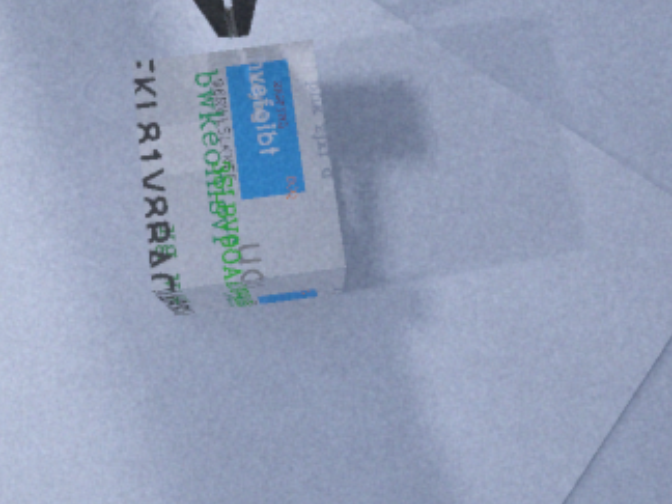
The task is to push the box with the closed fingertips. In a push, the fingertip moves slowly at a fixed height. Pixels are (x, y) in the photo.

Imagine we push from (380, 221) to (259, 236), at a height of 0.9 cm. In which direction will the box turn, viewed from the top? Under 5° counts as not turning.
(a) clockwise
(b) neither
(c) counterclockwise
a
